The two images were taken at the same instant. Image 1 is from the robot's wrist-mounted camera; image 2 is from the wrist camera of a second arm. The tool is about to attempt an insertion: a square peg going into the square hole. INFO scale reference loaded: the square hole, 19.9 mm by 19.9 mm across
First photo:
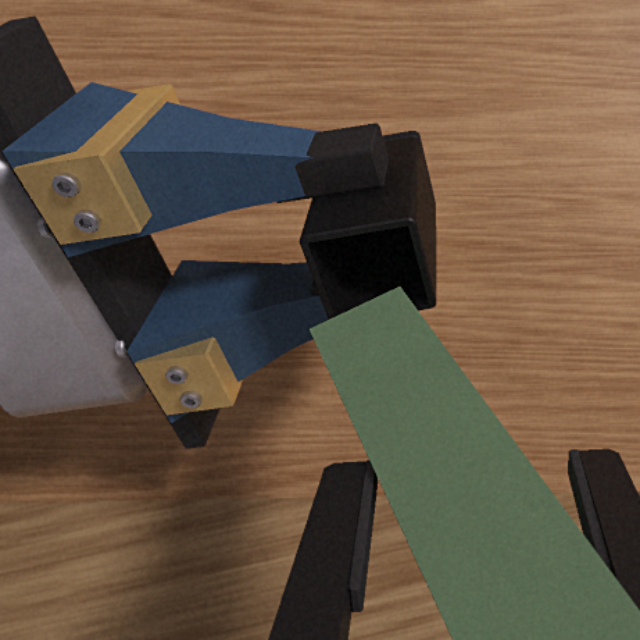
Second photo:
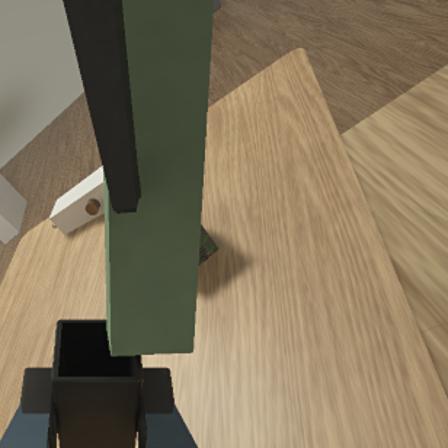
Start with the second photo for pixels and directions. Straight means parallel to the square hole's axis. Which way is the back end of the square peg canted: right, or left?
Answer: It's canted left.
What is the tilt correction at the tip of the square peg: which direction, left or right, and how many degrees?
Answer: Left, 3.4°
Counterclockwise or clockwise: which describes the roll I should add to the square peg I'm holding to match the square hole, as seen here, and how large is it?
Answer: Clockwise, 2.3°.
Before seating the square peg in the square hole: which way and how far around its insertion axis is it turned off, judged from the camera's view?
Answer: counterclockwise 2.3°
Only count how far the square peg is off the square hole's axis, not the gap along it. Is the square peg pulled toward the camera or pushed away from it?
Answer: pulled
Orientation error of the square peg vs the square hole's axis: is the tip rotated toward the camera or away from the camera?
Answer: toward
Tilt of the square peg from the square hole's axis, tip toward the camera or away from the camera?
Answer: toward
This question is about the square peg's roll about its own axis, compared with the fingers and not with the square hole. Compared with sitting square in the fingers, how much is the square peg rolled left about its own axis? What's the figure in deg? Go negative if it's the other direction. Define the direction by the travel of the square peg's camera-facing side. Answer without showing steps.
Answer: -13.1
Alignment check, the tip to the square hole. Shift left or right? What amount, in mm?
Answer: 12.7 mm left
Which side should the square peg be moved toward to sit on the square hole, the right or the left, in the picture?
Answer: left
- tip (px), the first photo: (369, 342)
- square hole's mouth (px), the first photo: (370, 274)
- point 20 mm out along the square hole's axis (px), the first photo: (361, 343)
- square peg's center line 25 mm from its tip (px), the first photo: (415, 420)
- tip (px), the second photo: (146, 339)
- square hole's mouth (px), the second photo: (97, 347)
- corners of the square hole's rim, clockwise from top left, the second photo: (62, 321), (132, 321), (136, 376), (57, 376)
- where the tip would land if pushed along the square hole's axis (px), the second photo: (145, 355)
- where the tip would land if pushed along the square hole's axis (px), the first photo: (372, 323)
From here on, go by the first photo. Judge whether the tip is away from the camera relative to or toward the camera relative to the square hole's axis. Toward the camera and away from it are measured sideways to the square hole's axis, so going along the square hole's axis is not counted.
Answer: away
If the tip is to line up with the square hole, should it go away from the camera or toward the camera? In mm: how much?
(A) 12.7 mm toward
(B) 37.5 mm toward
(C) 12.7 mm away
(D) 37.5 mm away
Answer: A
